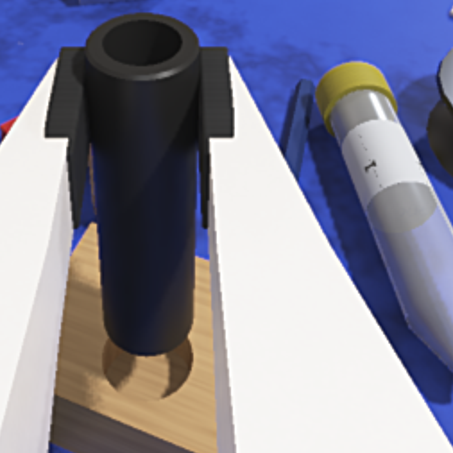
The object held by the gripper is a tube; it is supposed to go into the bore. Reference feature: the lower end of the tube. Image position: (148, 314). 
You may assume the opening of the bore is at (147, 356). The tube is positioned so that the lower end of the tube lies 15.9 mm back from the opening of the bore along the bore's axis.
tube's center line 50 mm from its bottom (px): (144, 153)
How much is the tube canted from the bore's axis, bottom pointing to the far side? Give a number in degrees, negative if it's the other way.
0
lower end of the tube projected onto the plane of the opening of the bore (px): (149, 356)
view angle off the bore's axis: 34 degrees
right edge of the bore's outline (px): (193, 354)
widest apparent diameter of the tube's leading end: 91 px
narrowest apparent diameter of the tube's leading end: 80 px
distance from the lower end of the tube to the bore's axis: 1 mm
